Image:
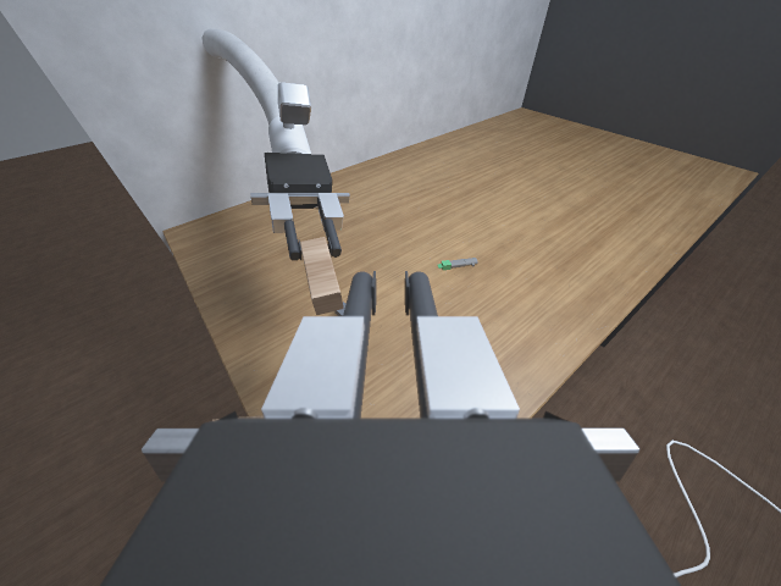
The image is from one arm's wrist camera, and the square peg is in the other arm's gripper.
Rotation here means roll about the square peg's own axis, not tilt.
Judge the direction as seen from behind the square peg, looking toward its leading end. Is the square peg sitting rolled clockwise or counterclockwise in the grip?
Clockwise
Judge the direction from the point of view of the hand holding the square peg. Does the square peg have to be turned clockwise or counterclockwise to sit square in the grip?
Counterclockwise
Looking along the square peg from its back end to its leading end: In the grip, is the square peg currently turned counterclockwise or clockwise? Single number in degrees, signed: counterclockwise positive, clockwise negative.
-11
